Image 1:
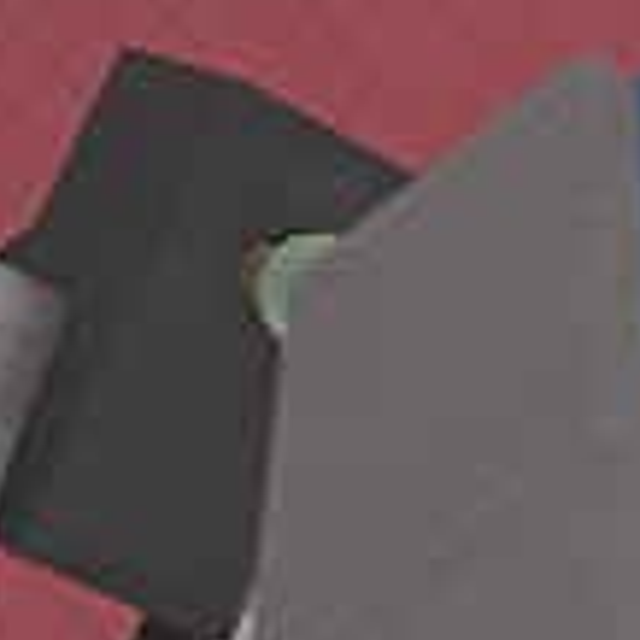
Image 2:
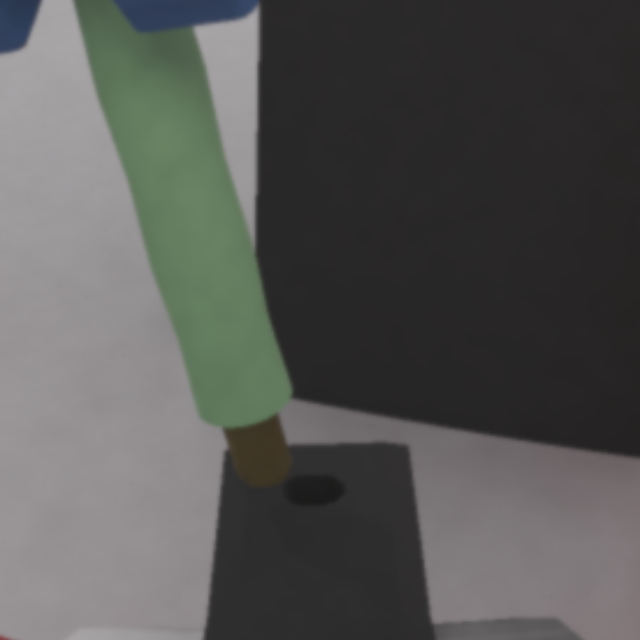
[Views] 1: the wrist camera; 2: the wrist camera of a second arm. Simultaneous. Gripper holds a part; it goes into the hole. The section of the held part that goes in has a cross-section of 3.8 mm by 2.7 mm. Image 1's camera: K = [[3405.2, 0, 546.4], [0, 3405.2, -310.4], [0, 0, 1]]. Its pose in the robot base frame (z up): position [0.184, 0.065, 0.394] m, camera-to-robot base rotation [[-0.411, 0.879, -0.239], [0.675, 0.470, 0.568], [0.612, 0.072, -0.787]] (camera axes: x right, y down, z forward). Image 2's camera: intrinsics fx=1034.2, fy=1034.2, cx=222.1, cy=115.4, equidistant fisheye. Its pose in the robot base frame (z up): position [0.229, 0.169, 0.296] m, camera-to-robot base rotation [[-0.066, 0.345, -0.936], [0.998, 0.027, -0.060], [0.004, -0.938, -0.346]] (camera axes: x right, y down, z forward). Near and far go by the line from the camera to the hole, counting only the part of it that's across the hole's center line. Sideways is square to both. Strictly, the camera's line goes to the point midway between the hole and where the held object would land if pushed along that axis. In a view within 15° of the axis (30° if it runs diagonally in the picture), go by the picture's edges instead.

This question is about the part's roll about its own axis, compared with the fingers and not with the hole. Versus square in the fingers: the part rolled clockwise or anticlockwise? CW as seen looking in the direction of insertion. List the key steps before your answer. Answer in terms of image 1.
Across its leading end, its midline runs from (261,292) to (277,257)
Square in the fingers, that would run from (256,288) to (281,260)
So it's rolled about 17° anticlockwise
Answer: anticlockwise
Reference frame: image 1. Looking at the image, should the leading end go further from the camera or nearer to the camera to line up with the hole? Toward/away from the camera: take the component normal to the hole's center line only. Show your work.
Image 1: leading end at (269,274), hole at (302,265)
Image 2: leading end at (267,477), hole at (313,489)
Let g be the gap along the axis, d the offset away from image 1's camera, and s the offset downward in image 1
s ≈ 1.1 mm
In image 1 it looks -1.4 mm out along the axis: 0.54 g + 0.84 d = -1.4
In image 2 it looks 0.9 mm out along the axis: 0.75 g + 0.06 d - 0.66 s = 0.9
Solving: g = 2.4 mm, d = -3.2 mm
Answer: further
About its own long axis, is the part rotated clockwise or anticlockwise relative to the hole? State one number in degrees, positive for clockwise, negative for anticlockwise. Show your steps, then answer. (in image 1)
Across its leading end, its midline runs from (261,292) to (277,257)
Matched to the hole, that would run from (260,291) to (277,257)
So it's rolled about 0°
Answer: 0
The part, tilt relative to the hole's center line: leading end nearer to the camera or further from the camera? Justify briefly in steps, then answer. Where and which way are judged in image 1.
Leading end at (269,274)
10 mm back along its center line: (340,300)
If it were straight, that would be at (371,313)
The difference has a component of 31.1 px nearer to the camera
At about 17.15 px/mm, that's 31.1 / 17.15 = 1.8 mm
Its back end leans asin(1.8 / 10) = 10° that way, so its leading end points further from the camera
Answer: further
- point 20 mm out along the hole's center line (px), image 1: (516,343)
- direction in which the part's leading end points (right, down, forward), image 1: [-0.42, 0.03, 0.91]
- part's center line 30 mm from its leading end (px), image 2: (146,63)
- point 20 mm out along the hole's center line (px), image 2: (307,237)
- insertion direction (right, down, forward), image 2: [0.06, 0.94, 0.35]
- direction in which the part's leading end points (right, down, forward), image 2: [0.24, 0.91, 0.34]
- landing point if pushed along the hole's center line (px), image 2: (268,502)
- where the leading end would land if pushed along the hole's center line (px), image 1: (246,265)
